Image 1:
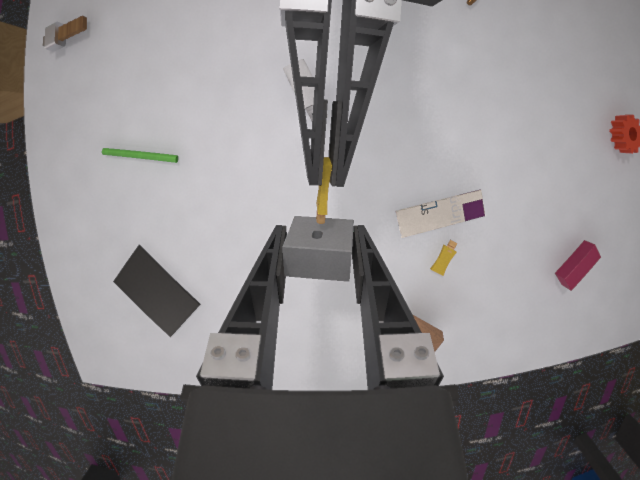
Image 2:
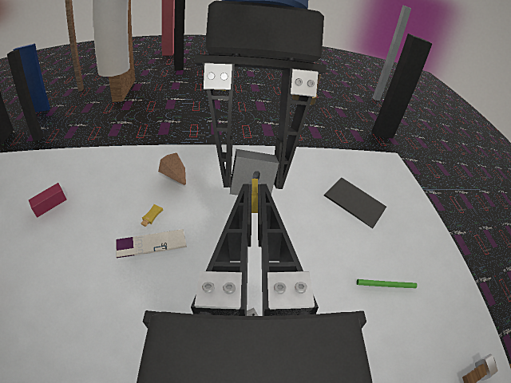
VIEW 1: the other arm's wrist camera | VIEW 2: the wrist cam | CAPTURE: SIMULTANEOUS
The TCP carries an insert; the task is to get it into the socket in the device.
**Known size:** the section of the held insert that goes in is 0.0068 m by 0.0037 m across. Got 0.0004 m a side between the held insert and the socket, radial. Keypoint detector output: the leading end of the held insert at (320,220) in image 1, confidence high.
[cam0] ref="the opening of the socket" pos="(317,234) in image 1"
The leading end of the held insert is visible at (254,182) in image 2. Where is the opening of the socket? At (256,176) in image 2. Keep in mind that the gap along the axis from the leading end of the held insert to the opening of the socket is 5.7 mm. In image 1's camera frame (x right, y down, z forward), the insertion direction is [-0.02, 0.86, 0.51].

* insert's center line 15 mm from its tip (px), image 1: (323,189)
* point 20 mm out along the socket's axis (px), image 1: (317,192)
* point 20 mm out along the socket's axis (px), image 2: (258,189)
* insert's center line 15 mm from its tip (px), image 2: (254,193)
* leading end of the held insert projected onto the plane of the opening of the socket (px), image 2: (254,179)
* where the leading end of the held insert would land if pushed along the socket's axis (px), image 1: (320,231)

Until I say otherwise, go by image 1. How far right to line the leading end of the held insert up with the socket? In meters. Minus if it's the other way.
-0.001

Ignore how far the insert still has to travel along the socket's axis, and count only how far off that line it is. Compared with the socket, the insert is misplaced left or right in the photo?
Right

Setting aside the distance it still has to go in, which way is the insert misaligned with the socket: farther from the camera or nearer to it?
Farther

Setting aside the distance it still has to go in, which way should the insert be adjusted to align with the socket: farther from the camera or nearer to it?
Nearer

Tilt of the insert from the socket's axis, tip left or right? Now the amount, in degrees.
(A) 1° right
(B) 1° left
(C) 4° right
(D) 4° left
D

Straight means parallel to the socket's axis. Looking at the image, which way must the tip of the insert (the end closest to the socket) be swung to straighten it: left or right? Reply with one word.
right

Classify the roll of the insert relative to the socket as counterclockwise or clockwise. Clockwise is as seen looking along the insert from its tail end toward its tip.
counterclockwise

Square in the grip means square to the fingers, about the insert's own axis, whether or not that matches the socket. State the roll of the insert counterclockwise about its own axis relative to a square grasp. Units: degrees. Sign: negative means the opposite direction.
0

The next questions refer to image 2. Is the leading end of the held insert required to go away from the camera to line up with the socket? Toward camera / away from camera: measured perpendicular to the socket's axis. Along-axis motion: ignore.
no
